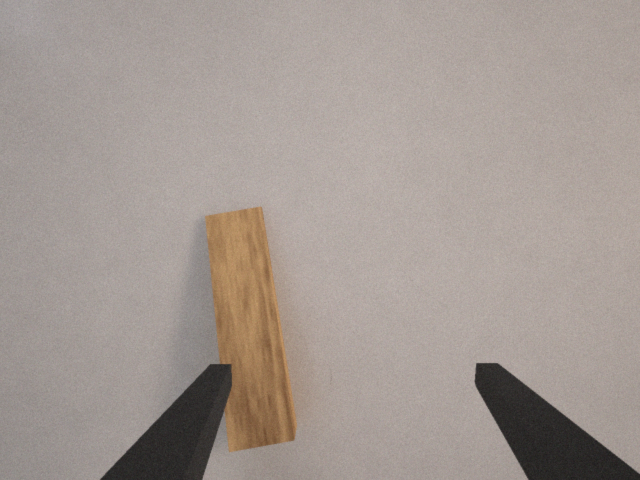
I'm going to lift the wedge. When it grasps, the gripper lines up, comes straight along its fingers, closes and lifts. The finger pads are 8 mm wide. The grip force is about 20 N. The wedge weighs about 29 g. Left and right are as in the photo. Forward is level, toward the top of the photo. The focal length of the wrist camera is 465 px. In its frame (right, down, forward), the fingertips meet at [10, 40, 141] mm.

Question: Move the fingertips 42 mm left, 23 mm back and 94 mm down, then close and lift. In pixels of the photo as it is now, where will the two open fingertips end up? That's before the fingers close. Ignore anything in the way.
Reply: [181, 388] and [329, 387]

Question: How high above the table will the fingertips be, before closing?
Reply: 7 mm

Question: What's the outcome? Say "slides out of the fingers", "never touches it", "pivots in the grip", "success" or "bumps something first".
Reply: success
